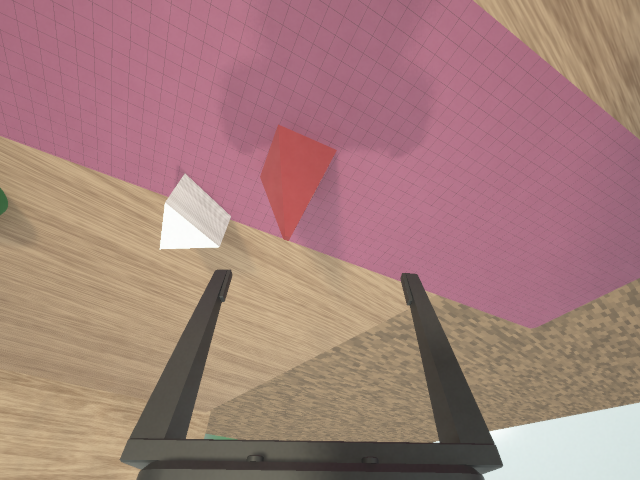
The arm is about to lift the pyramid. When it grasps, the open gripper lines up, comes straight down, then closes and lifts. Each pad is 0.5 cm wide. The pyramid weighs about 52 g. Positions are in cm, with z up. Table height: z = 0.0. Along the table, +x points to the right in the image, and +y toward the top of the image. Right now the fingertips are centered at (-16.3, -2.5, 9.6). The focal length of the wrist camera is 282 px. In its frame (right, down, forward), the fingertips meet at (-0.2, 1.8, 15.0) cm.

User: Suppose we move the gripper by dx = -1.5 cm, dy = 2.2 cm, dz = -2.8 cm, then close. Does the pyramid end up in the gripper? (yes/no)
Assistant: no

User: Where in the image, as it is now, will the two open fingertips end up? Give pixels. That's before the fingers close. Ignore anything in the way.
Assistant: (207, 206) and (371, 209)

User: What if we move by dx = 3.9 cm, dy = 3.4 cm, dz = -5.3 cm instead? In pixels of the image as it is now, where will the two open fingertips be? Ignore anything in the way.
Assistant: (307, 164) and (461, 168)

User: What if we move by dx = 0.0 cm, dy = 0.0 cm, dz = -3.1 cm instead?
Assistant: (243, 232) and (390, 236)
